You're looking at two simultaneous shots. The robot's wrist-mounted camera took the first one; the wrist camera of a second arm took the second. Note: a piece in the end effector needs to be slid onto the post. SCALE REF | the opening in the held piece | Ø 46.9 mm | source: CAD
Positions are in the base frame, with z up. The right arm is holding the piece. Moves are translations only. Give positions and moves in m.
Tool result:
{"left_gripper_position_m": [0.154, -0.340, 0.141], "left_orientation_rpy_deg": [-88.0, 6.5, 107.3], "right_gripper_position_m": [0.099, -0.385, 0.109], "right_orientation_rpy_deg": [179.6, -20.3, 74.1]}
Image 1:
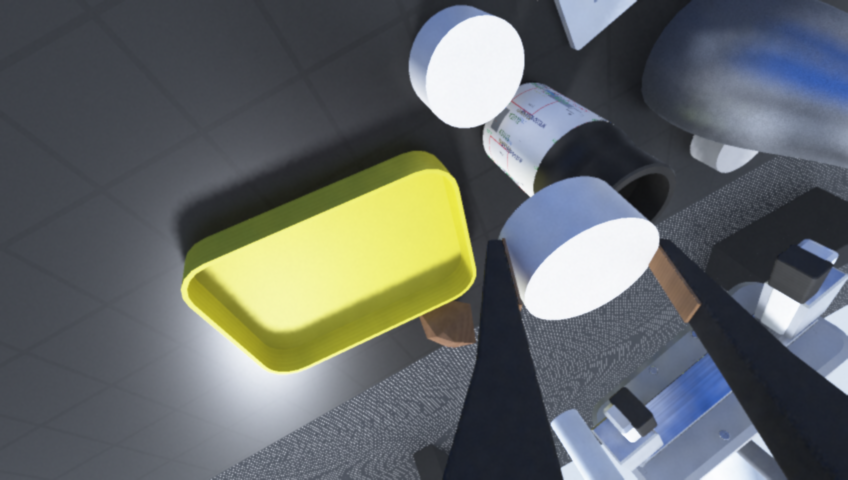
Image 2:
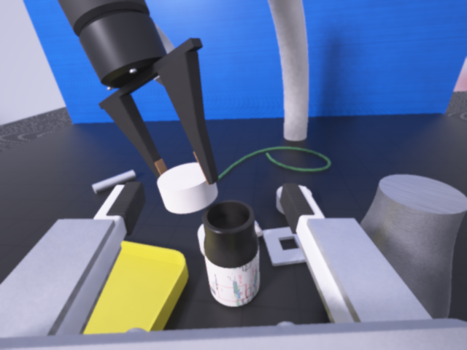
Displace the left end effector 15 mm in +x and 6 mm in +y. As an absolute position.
[0.169, -0.334, 0.141]
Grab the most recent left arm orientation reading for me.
[-88.0, 6.5, 107.3]
